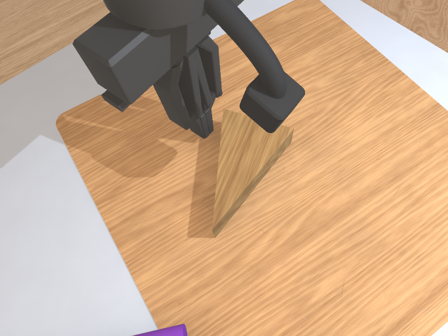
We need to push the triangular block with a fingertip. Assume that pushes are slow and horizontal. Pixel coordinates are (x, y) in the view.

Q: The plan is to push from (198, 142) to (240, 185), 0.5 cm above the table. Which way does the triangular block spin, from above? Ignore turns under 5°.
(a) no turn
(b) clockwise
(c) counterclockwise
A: c
